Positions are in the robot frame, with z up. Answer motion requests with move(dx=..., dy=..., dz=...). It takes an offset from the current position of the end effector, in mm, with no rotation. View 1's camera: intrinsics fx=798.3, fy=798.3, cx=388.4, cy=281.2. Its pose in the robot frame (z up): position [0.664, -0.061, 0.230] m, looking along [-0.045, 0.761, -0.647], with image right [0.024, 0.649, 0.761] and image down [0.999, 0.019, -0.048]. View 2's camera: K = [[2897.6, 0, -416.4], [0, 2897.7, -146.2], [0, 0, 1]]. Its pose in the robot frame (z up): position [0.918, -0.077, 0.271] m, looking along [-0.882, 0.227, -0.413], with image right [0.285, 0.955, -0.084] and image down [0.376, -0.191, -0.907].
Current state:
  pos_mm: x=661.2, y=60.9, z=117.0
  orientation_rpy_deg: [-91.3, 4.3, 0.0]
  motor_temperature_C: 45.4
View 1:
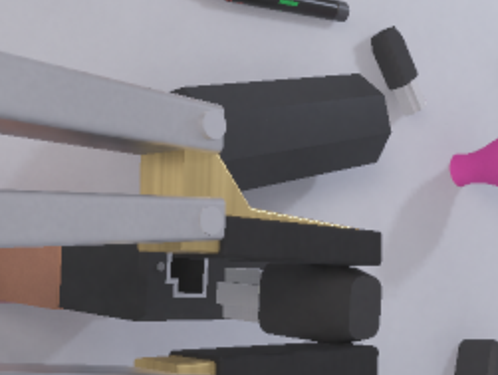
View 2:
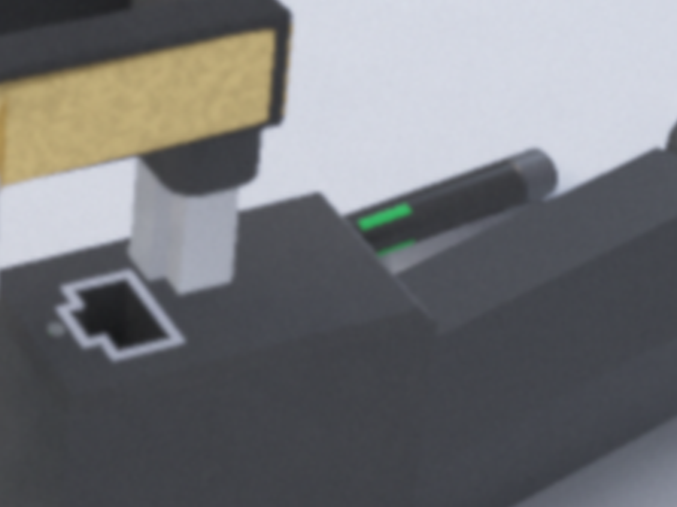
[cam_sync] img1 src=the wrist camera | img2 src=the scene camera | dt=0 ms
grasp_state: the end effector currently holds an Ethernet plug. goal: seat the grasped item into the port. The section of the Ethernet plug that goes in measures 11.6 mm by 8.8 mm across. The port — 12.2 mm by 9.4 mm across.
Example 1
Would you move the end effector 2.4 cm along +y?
move(dx=0.0, dy=24.0, dz=0.0)
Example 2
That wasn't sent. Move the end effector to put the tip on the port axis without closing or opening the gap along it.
move(dx=-5.1, dy=-4.6, dz=0.6)
